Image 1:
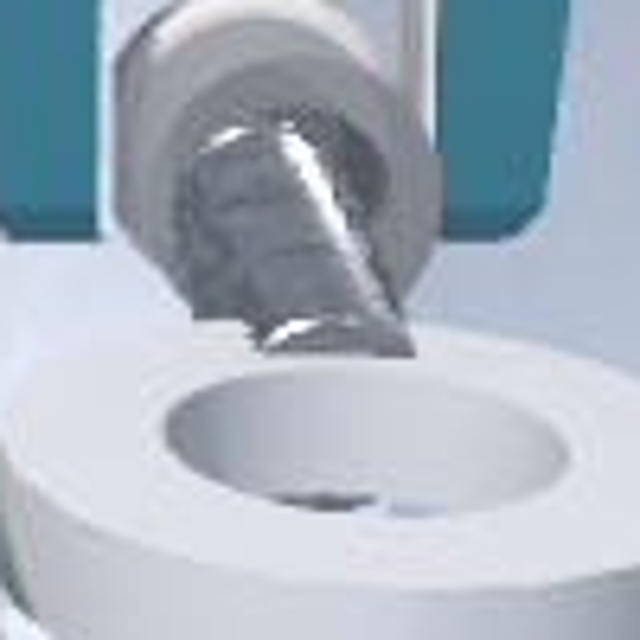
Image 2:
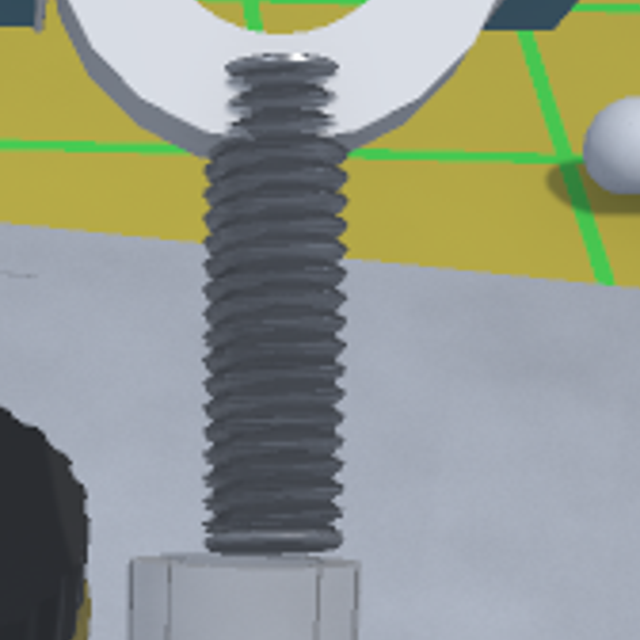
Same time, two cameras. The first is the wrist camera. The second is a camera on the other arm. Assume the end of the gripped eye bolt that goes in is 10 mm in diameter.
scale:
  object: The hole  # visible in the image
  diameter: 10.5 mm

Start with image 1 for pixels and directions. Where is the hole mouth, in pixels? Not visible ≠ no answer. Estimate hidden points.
[295, 203]
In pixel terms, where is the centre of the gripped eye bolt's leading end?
[261, 207]
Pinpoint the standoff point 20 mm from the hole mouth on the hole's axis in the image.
[338, 263]
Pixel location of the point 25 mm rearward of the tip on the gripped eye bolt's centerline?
[313, 367]
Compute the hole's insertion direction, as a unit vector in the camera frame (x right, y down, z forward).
[0.00, -0.27, 0.96]
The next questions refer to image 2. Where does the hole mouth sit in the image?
[244, 561]
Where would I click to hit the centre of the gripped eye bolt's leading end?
[272, 548]
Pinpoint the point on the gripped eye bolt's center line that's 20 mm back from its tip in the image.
[275, 253]
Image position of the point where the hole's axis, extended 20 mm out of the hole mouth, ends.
[255, 258]
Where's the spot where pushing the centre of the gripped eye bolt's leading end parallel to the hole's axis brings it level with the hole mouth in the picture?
[272, 561]
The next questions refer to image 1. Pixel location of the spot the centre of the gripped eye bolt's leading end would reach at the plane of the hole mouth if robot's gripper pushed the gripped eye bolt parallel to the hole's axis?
[259, 205]
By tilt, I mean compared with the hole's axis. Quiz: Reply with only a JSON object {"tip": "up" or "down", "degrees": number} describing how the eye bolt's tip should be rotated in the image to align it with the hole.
{"tip": "down", "degrees": 9.1}
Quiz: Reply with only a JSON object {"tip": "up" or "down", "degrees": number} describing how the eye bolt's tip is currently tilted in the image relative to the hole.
{"tip": "up", "degrees": 9.1}
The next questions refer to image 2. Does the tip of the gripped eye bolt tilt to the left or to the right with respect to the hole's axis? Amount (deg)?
1.8 degrees right
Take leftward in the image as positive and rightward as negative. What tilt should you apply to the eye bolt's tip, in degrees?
1.8°
